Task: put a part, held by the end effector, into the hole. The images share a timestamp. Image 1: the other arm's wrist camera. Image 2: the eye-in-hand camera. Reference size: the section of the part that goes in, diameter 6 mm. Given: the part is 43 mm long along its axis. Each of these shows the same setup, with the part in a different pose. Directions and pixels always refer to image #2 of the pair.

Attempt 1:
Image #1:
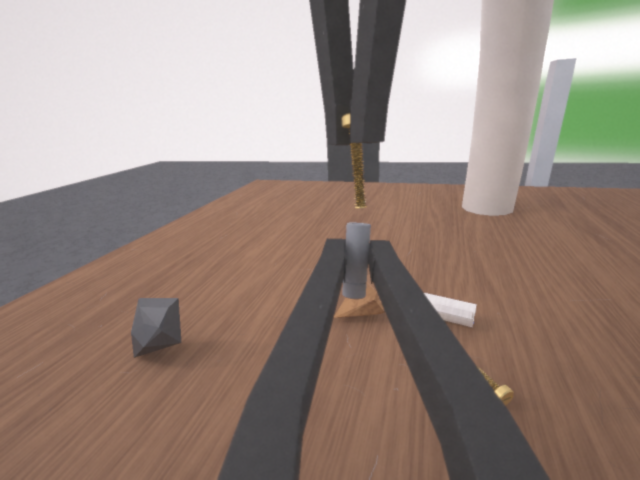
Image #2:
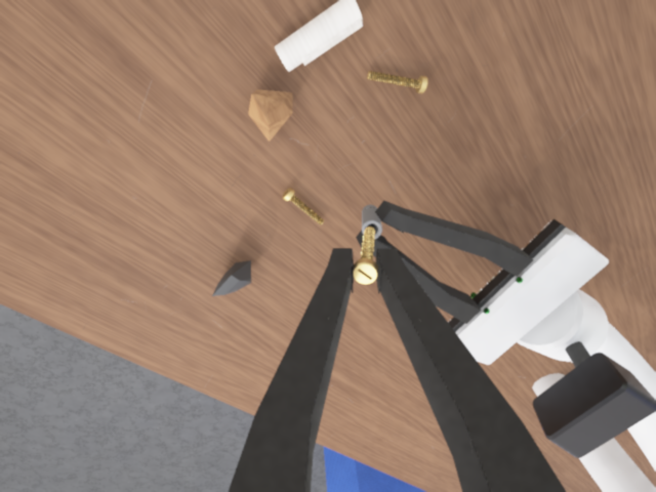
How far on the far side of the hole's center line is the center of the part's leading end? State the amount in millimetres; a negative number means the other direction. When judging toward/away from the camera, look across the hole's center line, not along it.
-2.0
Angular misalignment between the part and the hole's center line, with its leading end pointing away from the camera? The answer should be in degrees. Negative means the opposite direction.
-6.7

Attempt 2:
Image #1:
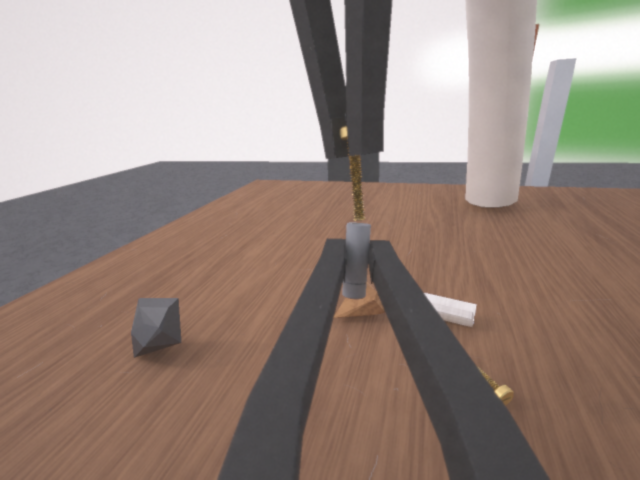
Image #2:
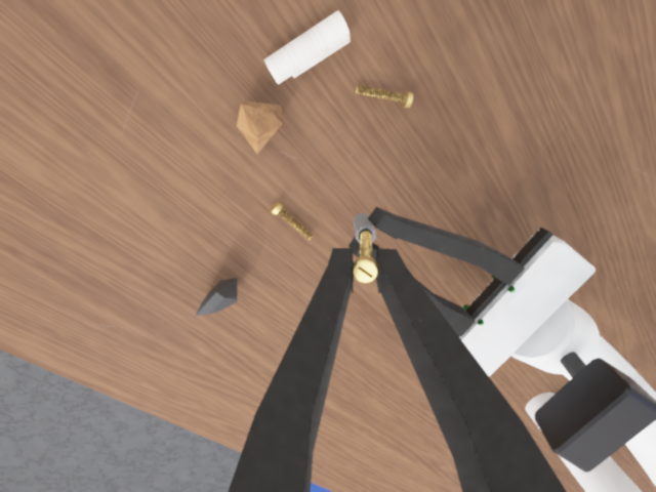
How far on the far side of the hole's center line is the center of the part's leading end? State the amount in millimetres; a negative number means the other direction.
-0.3
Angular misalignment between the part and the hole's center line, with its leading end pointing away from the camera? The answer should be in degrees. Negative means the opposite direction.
-5.4

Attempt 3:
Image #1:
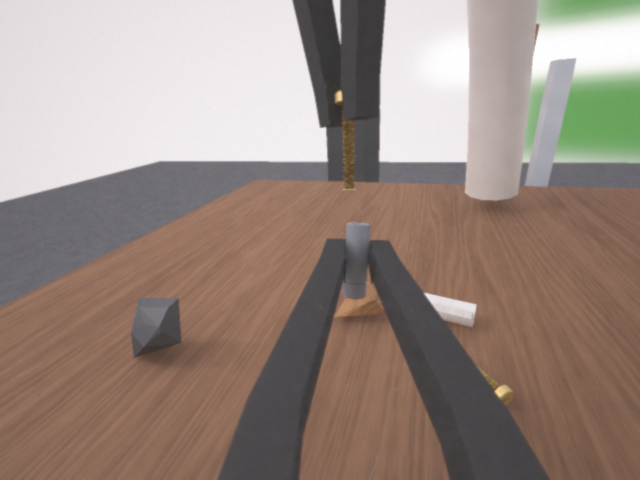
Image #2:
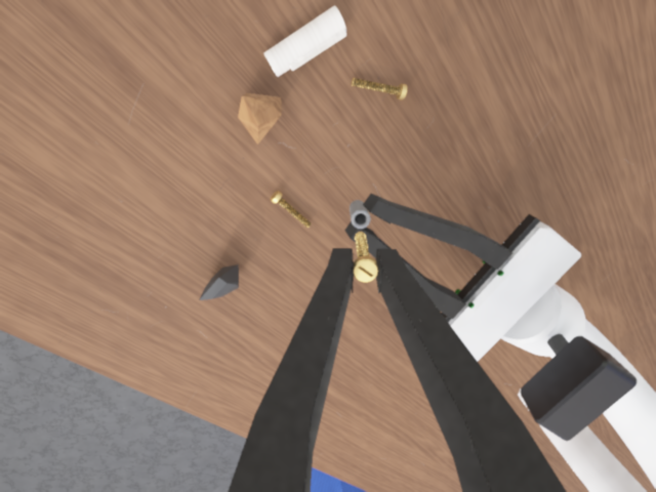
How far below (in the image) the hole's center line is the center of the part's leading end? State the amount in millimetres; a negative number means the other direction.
6.2
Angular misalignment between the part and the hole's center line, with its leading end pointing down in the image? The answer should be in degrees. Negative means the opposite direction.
-5.3

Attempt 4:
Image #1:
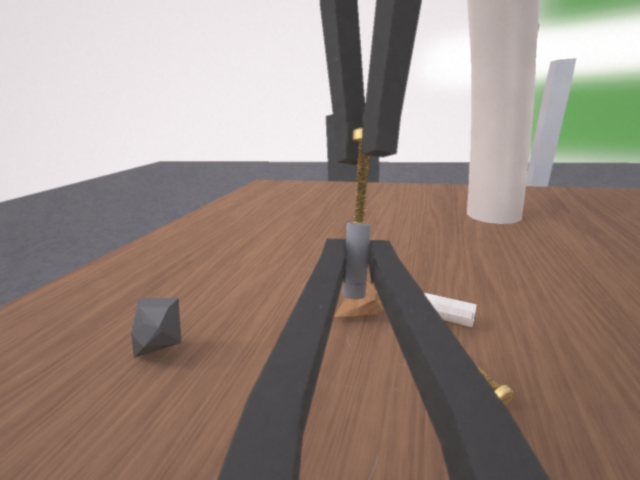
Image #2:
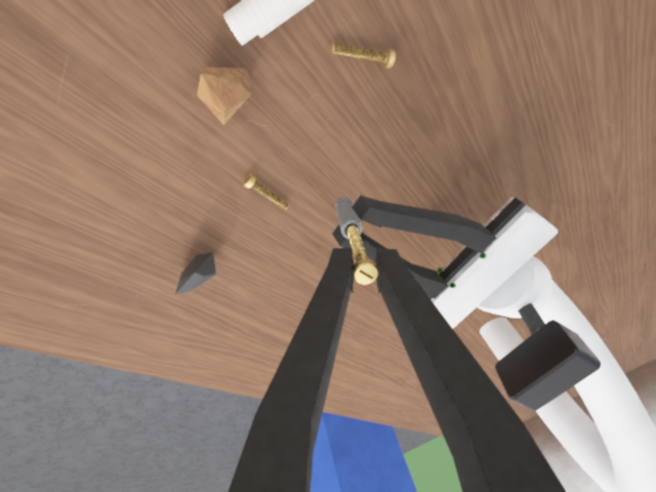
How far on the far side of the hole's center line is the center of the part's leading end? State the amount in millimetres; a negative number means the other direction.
0.1
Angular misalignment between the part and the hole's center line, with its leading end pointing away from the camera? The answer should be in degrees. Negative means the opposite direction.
0.2

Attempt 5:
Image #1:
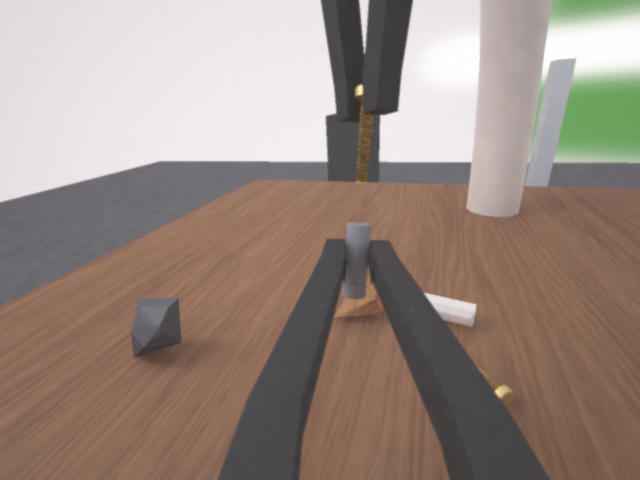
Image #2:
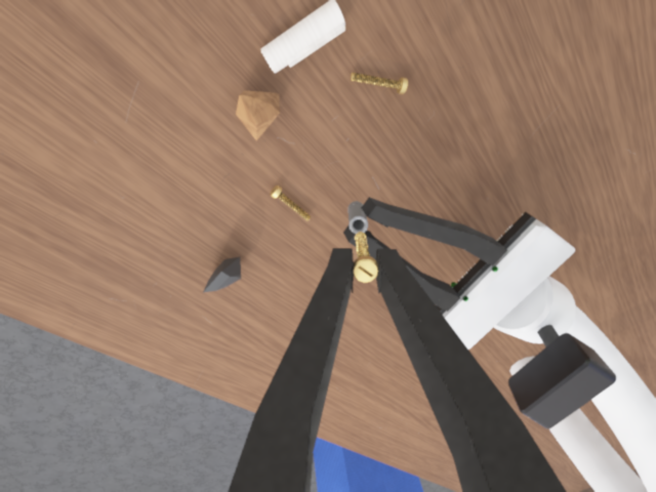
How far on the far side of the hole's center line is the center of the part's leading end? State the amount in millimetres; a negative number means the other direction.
0.0
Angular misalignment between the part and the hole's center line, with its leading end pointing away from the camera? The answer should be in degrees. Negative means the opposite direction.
0.0

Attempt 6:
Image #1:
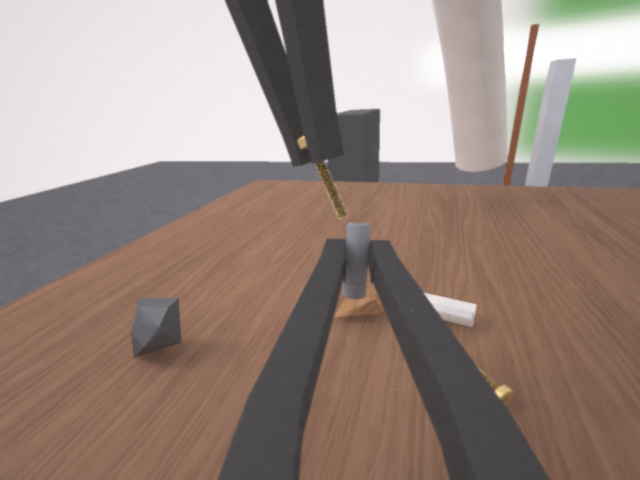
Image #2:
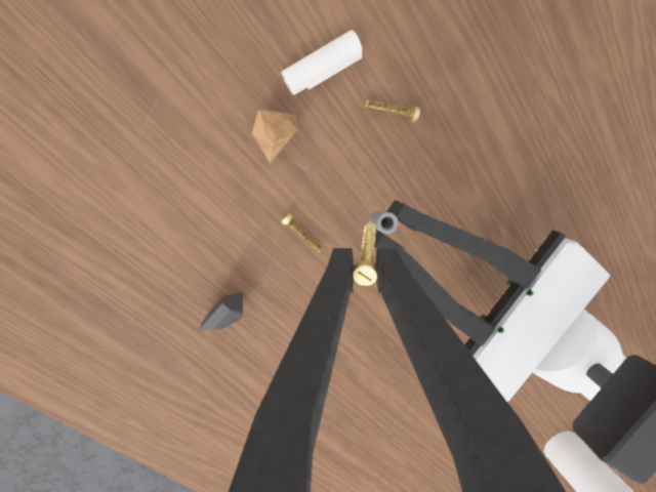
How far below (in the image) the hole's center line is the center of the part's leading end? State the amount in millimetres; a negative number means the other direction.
2.2
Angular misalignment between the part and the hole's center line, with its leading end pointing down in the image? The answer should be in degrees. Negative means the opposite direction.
-26.1
